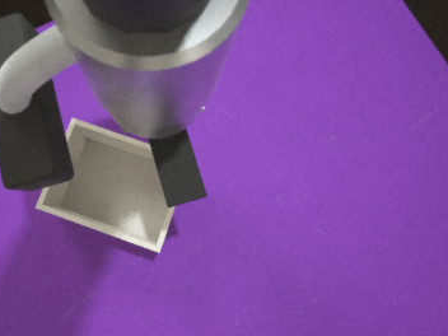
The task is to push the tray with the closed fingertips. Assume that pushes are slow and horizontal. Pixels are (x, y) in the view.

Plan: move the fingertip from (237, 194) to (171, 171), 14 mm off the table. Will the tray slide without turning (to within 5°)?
No.
